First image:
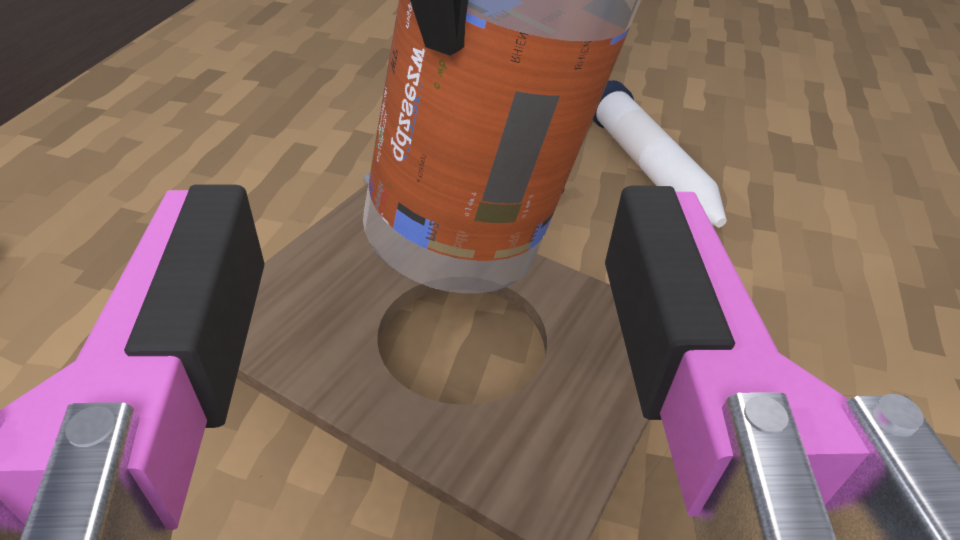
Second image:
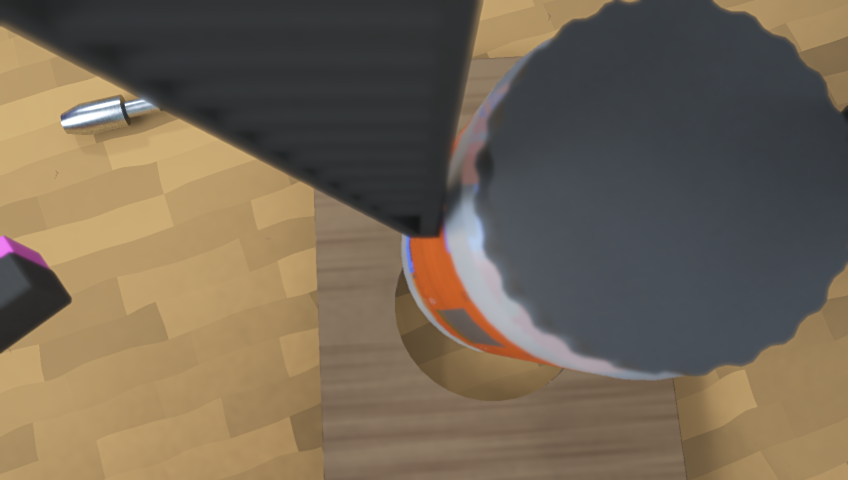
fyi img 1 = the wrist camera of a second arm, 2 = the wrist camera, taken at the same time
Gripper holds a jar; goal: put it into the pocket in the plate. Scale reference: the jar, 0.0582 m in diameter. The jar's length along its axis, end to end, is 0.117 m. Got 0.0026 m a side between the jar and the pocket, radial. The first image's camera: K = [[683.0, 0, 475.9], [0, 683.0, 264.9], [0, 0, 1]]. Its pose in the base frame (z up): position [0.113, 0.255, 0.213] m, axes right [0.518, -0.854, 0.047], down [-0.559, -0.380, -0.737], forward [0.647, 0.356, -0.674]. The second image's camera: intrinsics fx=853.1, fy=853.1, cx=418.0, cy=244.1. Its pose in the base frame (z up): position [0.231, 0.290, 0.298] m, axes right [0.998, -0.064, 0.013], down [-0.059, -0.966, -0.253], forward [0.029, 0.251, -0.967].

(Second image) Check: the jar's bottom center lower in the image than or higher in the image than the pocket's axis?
higher
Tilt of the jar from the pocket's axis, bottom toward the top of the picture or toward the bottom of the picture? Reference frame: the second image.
up
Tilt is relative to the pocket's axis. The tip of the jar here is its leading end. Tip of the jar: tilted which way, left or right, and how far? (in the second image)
5.7° to the left
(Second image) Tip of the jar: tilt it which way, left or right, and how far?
5.7° to the right
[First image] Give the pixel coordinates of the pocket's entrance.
[462, 334]
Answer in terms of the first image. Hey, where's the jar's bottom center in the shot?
[450, 233]
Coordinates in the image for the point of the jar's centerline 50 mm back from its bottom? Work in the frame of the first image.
[487, 102]
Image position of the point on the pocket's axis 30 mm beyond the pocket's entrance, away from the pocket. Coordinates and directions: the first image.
[465, 276]
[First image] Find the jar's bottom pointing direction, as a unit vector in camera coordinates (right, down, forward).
[-0.24, 0.71, 0.66]
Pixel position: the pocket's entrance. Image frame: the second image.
[490, 303]
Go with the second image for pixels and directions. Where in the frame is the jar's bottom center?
[504, 249]
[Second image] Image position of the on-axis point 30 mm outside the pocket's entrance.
[500, 285]
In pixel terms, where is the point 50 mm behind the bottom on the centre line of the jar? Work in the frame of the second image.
[552, 230]
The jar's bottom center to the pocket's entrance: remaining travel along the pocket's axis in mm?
46 mm
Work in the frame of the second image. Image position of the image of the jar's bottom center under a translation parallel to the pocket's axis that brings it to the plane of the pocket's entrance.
[488, 284]
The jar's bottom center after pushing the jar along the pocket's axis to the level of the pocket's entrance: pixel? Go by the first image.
[447, 327]
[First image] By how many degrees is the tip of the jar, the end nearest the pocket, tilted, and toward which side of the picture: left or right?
11.0° to the left
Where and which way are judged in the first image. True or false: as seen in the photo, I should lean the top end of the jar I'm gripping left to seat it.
True
